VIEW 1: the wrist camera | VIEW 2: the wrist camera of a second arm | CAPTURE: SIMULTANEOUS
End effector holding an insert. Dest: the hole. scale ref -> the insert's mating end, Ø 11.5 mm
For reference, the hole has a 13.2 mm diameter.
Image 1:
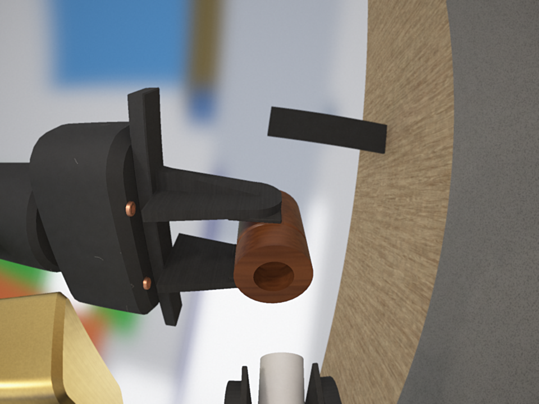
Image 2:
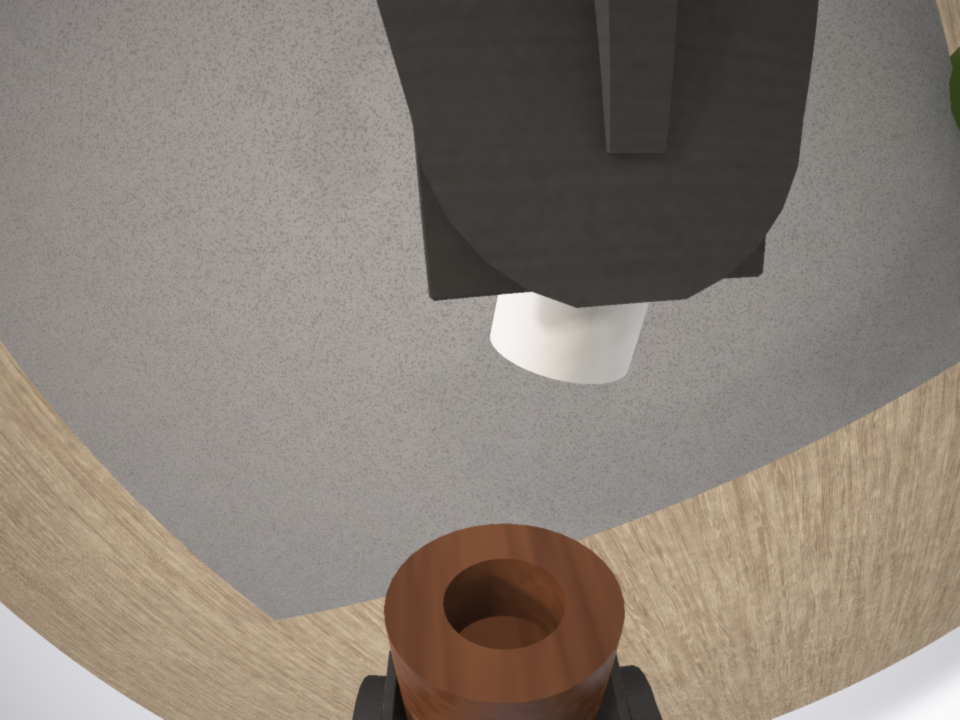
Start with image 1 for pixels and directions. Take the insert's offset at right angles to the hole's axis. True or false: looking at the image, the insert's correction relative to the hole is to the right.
False
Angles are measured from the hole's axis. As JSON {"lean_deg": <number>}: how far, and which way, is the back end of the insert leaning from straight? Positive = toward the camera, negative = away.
{"lean_deg": -10}
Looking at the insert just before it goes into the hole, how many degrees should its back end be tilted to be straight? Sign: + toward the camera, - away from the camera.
+10°
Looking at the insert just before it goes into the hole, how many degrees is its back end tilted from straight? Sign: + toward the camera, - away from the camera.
-10°
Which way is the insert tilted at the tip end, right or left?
Right
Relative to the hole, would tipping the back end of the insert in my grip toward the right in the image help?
Yes
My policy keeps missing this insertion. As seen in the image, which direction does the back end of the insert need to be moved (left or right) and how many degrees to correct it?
Right, 4 degrees
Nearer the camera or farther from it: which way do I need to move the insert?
Nearer the camera.
